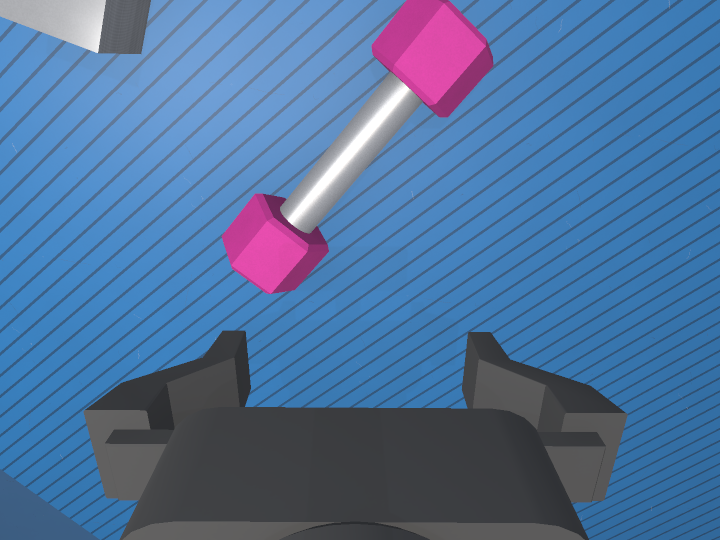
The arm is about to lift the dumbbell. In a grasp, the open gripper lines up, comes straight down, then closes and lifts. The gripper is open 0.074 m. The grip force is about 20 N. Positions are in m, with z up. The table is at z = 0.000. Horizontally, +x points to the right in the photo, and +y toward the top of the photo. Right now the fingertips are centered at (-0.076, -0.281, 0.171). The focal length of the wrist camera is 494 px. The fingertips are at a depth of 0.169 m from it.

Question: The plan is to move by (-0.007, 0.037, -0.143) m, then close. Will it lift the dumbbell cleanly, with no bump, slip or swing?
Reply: No.

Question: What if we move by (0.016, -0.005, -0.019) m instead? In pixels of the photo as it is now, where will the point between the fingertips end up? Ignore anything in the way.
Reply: (399, 344)

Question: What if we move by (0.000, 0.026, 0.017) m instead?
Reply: (356, 318)

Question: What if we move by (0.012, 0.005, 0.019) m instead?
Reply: (395, 383)

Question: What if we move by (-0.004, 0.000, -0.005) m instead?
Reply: (346, 353)

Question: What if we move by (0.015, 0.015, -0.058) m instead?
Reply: (391, 256)

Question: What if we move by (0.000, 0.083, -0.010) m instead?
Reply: (356, 104)

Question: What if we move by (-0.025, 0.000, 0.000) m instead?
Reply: (282, 361)

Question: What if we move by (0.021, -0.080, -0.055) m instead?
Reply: (398, 433)
